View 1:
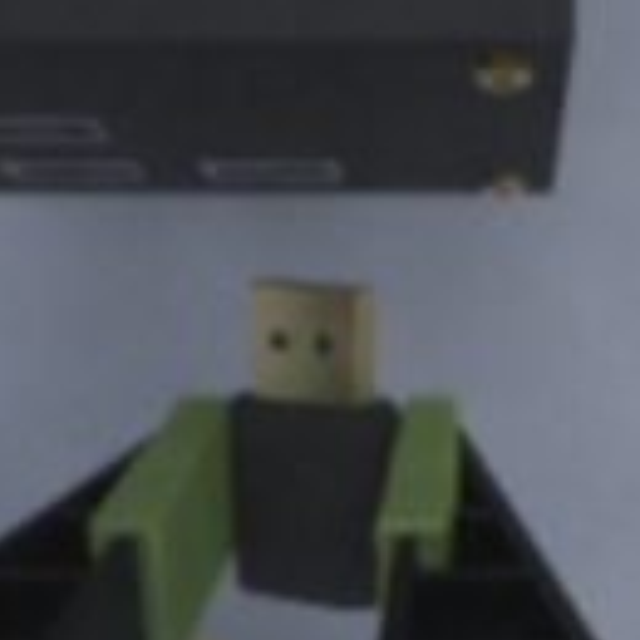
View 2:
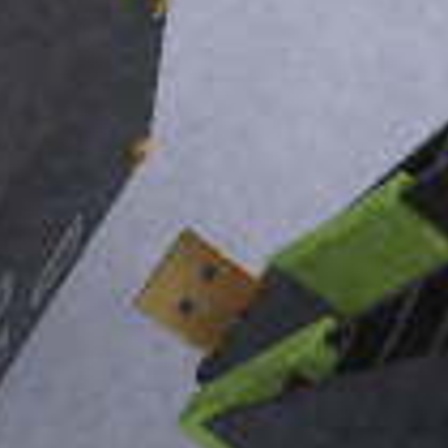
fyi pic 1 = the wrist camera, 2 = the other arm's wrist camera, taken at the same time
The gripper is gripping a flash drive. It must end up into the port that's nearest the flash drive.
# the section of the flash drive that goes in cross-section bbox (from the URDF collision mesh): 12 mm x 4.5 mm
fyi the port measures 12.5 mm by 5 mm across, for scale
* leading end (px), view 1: (312, 282)
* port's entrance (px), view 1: (271, 170)
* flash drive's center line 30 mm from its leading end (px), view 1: (316, 566)
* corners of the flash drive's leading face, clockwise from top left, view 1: (248, 281), (272, 276), (376, 284), (354, 289)
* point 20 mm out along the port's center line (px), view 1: (266, 362)
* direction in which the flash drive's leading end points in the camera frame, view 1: [0.02, -0.98, -0.22]
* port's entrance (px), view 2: (57, 261)
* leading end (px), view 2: (158, 265)
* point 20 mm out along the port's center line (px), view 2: (195, 327)
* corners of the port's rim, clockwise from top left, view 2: (79, 216), (77, 238), (33, 306), (35, 285)
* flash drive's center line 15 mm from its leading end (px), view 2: (252, 335)
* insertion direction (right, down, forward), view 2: [-0.86, -0.38, 0.35]
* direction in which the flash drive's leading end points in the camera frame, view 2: [-0.80, -0.59, 0.08]
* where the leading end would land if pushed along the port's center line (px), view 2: (74, 226)
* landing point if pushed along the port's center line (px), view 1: (314, 164)

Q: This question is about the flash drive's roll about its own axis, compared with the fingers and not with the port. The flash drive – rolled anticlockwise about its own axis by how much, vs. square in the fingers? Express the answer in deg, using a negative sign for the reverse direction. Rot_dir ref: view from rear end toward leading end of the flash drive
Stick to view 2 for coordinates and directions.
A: 22

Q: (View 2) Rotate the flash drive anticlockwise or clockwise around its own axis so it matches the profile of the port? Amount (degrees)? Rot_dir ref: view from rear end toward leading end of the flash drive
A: clockwise, 22°

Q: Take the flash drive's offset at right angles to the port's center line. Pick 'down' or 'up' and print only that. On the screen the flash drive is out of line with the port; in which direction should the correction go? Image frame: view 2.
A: down

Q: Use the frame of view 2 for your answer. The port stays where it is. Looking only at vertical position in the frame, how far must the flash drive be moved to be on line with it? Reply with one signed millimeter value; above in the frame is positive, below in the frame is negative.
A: -5.2 mm

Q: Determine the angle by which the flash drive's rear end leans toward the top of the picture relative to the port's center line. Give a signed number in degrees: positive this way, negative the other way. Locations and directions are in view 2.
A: -11

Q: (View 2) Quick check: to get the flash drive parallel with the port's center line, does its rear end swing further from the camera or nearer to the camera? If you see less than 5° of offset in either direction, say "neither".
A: nearer

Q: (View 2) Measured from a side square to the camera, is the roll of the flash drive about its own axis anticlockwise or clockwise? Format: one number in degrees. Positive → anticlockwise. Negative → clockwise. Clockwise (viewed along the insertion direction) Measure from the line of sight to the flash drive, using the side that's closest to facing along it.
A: -11
